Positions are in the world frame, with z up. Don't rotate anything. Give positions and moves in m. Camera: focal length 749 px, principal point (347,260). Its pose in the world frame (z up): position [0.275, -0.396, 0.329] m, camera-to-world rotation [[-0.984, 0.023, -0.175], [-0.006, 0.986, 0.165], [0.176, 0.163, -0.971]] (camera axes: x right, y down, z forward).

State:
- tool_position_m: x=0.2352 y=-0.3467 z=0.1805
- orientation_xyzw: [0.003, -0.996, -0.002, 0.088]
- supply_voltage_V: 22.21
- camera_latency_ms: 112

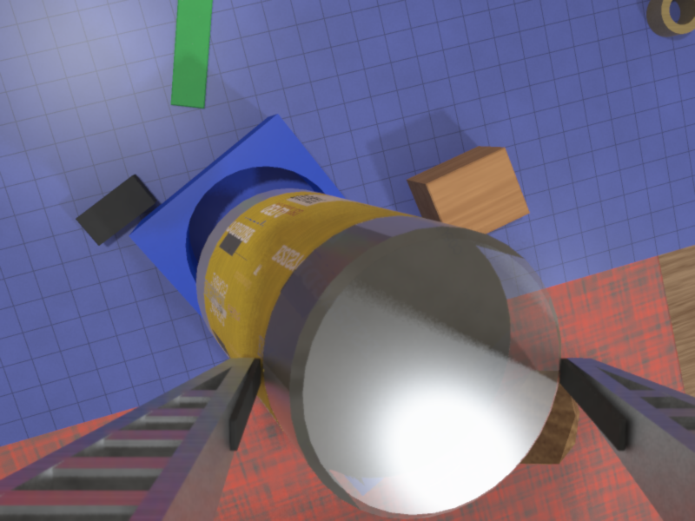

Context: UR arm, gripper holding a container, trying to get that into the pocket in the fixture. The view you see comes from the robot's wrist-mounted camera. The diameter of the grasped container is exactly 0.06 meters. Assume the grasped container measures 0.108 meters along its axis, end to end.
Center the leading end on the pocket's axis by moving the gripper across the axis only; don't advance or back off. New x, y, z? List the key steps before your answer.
Now at x=0.2352 y=-0.3467 z=0.1805
Move by x=0.0016 y=-0.0005 z=0.0000
x: 0.2352 + 0.0016 = 0.2368
y: -0.3467 - 0.0005 = -0.3472
z: 0.1805 + 0.0000 = 0.1805
Answer: x=0.2368 y=-0.3472 z=0.1805
